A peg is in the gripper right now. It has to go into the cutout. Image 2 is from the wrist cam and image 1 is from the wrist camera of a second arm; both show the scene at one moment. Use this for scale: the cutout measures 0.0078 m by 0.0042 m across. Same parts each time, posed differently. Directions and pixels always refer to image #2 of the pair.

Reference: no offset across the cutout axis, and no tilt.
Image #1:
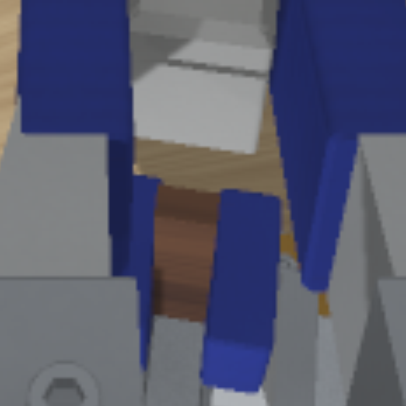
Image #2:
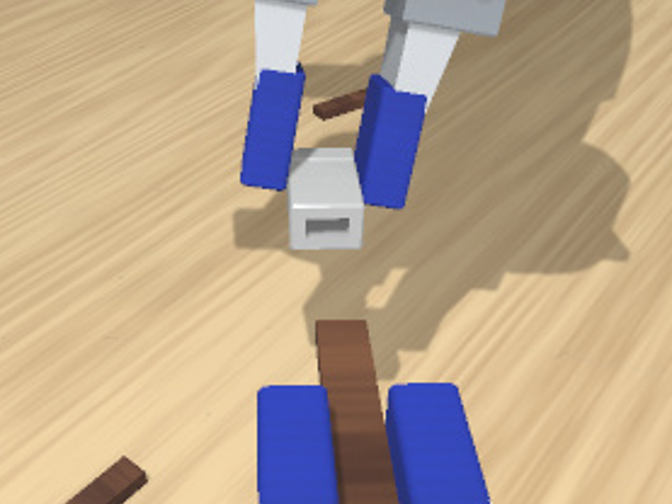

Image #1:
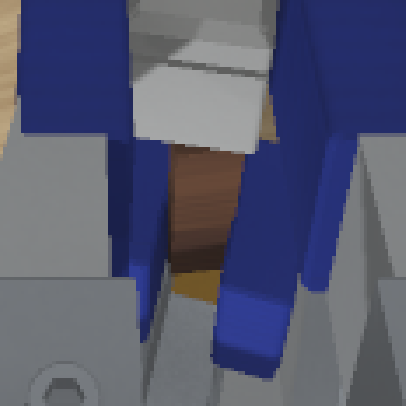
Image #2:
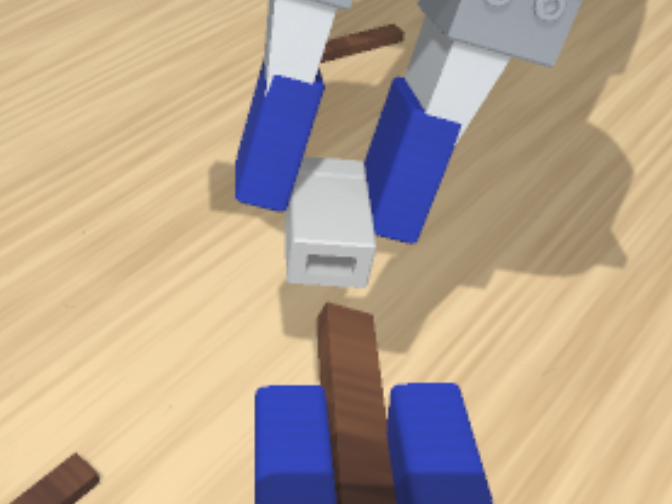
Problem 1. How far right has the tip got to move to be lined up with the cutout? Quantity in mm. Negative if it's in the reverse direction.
-1.4
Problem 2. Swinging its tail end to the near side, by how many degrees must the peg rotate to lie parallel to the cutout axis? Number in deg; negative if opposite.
0
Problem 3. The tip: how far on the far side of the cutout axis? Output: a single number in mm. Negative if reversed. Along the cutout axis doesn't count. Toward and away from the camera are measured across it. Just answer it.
1.4
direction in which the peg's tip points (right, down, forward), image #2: [0.00, -0.66, 0.75]
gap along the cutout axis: 10.0 mm

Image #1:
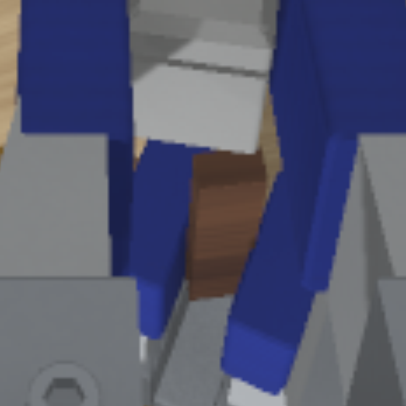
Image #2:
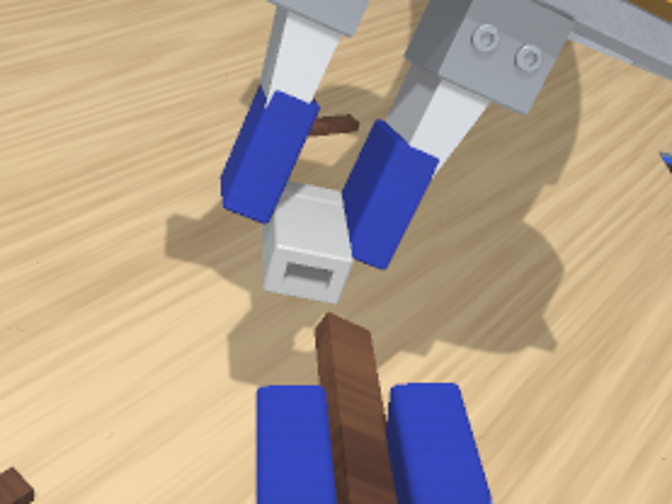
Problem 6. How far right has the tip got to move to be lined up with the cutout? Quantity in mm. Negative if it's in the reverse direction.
-4.5
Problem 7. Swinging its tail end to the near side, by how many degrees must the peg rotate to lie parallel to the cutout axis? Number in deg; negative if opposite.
0
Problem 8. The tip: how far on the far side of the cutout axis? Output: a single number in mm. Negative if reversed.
0.9
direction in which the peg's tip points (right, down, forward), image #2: [-0.01, -0.55, 0.83]
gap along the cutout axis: 13.6 mm

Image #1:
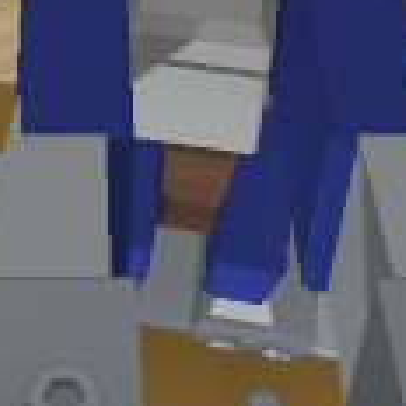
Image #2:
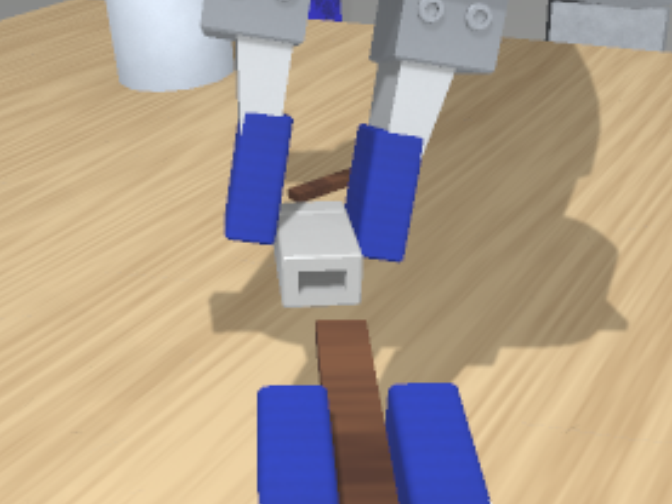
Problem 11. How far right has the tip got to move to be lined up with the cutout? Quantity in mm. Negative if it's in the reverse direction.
-0.9
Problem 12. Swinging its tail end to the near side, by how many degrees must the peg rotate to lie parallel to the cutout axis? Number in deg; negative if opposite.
7
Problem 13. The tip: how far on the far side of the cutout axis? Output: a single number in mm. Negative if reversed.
2.0
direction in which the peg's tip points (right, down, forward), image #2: [-0.01, -0.55, 0.83]
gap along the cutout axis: 12.4 mm

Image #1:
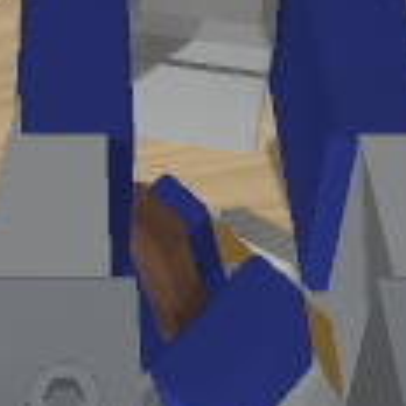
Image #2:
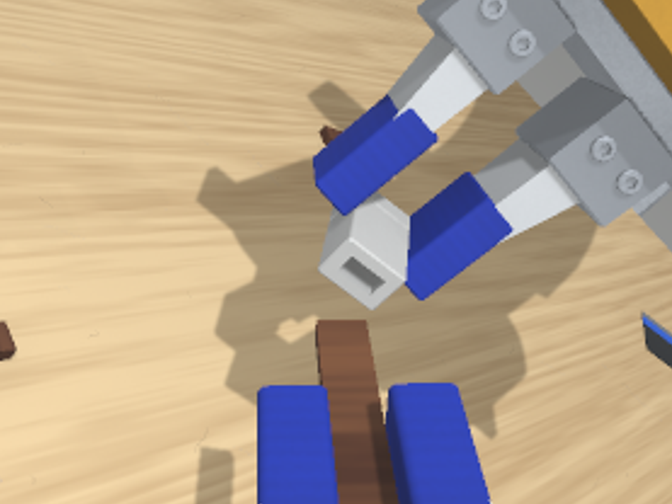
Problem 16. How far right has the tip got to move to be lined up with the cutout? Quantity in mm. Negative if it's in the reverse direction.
1.9
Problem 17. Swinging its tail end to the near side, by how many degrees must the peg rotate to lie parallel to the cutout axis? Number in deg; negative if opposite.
1
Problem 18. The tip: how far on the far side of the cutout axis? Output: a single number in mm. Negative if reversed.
-5.3
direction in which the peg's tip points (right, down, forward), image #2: [-0.01, -0.55, 0.83]
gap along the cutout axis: 23.5 mm
